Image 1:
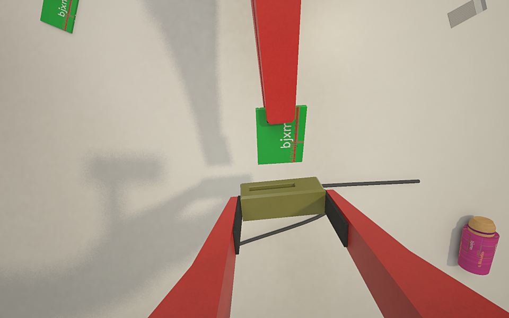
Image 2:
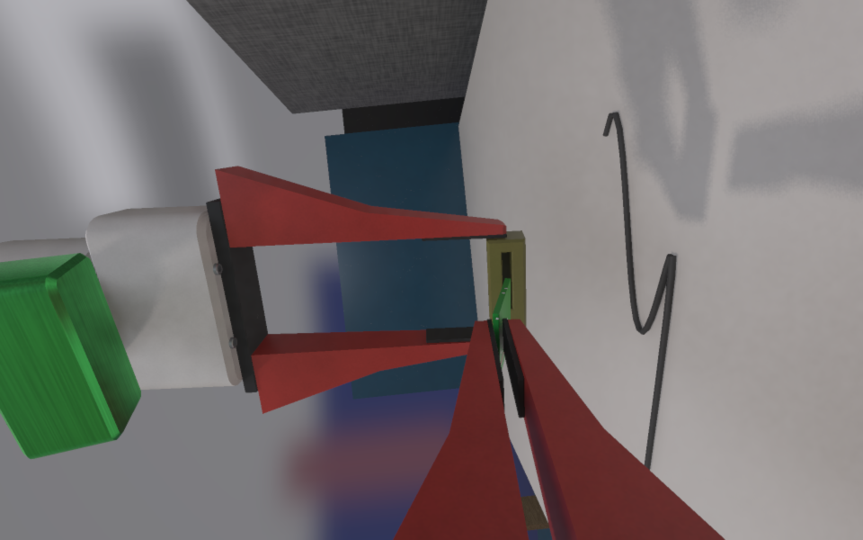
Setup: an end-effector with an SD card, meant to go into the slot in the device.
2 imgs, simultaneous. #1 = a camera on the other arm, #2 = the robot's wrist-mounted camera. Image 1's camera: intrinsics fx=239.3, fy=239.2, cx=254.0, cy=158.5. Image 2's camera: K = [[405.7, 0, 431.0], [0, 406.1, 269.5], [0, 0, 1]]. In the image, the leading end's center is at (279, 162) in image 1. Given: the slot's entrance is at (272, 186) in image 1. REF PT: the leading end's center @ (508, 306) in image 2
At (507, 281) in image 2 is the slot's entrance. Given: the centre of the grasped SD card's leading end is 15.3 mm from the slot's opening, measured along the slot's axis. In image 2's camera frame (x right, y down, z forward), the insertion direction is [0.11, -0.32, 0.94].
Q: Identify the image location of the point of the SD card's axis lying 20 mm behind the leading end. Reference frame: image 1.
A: (280, 129)

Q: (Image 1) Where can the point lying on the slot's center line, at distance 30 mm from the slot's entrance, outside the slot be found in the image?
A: (269, 137)

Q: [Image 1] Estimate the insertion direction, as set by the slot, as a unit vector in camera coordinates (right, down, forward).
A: [0.07, 0.91, 0.41]

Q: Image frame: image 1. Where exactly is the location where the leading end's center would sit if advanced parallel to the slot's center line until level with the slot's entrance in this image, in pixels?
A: (280, 186)

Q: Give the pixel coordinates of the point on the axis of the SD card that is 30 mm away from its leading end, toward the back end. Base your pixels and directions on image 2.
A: (497, 343)

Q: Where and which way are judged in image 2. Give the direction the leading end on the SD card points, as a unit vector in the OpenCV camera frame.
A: [0.29, -0.34, 0.89]

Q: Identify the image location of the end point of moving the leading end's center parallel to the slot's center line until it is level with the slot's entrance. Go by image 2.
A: (505, 292)

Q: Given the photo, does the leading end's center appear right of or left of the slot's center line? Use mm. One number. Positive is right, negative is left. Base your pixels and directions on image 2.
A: -1.5

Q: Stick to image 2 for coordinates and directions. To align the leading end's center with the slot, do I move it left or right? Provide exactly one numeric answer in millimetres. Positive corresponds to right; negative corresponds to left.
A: 1.5

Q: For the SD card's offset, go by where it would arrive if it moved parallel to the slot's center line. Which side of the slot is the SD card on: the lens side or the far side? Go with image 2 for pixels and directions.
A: the far side

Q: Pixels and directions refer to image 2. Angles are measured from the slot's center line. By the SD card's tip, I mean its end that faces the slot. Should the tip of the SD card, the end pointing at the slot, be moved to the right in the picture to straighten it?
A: No

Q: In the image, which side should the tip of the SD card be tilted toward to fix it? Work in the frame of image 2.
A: Left

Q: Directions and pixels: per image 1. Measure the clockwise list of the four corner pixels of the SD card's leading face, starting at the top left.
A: (257, 162), (301, 159), (302, 162), (257, 165)

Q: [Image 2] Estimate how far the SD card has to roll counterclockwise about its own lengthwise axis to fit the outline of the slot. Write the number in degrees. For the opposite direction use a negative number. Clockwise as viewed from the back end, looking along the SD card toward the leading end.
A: 1

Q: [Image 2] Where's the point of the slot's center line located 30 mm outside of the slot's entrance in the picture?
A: (512, 310)
